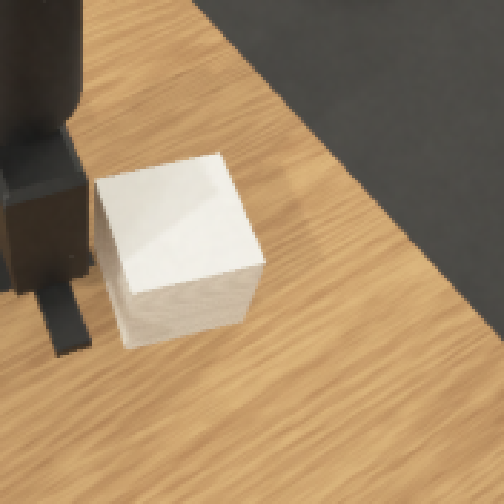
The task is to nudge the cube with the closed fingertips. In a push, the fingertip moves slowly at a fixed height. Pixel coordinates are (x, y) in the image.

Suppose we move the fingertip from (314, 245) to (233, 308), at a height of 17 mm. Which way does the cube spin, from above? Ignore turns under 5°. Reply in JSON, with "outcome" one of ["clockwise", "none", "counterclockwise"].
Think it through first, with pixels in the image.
In the image, it goes mostly left.
The center of mass is at (172, 253). Projected to the push's height, it's at (170, 262).
The push's line passes below the center of mass.
Pushing left, below the center of mass, turns it clockwise.
Answer: {"outcome": "clockwise"}
